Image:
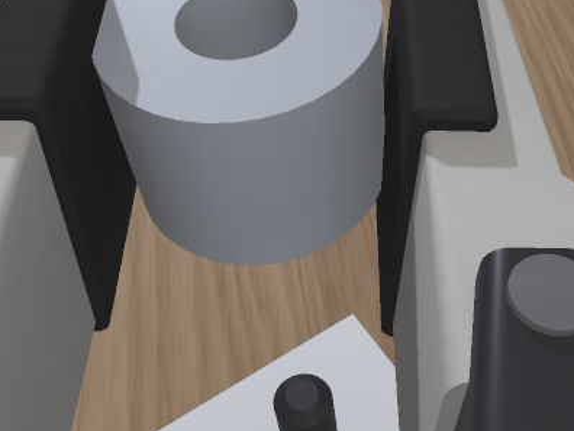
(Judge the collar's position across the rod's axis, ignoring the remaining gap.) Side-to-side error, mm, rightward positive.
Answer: 1 mm

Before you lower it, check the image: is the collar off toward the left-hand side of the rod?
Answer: No

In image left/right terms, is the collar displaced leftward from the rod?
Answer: No
